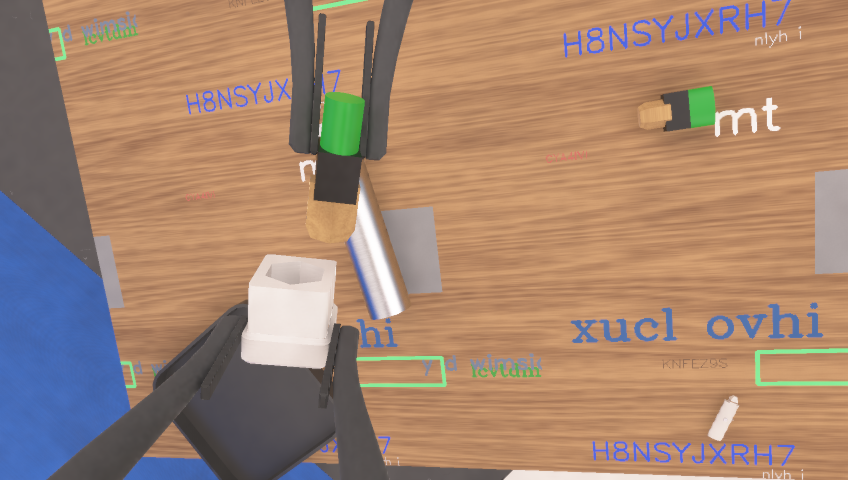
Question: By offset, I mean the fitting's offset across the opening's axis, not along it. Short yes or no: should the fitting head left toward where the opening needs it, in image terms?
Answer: Yes

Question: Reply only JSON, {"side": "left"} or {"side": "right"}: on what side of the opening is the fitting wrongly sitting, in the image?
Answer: {"side": "right"}

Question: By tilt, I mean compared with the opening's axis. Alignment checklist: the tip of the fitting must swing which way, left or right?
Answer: right

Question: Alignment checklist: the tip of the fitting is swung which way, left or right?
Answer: left

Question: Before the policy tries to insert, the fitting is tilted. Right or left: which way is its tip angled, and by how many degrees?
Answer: Left, 2 degrees

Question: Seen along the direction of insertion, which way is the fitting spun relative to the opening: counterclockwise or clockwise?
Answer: It's spun counterclockwise.

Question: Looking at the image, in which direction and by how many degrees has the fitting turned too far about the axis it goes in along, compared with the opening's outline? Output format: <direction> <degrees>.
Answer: counterclockwise 7
